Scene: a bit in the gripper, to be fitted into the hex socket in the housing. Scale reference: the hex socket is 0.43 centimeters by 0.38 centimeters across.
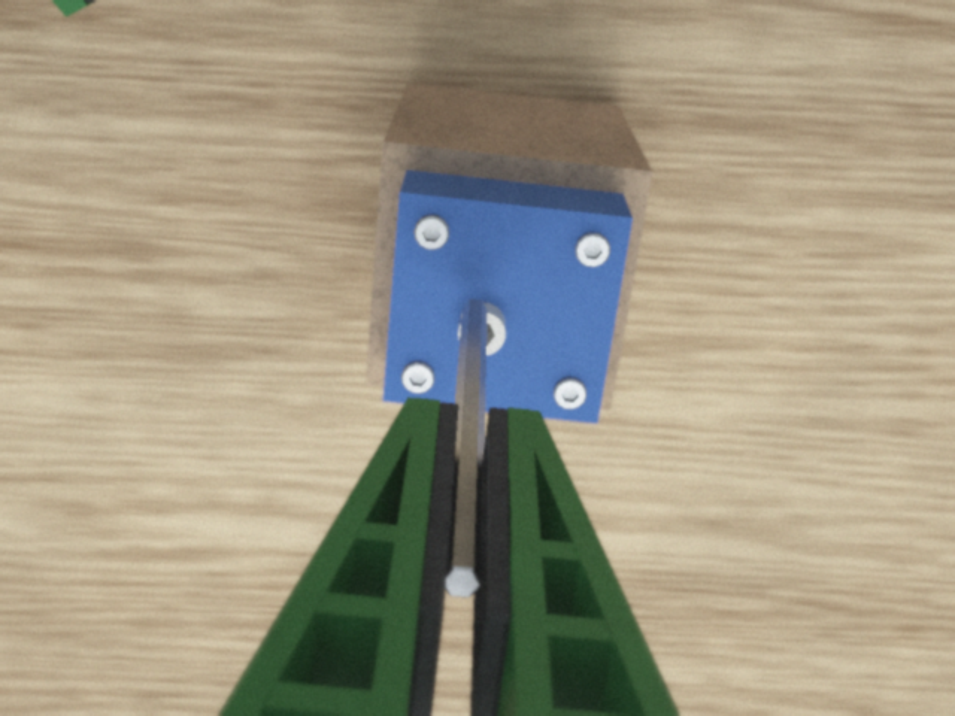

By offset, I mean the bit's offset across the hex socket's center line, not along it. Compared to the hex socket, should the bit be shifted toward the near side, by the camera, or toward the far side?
Toward the far side, 5.4 mm.
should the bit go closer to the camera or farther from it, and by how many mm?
farther from the camera, 5.4 mm
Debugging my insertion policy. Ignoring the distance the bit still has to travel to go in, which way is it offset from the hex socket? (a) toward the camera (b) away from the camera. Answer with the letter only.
a
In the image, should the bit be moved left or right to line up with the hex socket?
Right
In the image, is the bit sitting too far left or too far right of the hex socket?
Left
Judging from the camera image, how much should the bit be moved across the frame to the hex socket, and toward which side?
1.2 mm toward the right
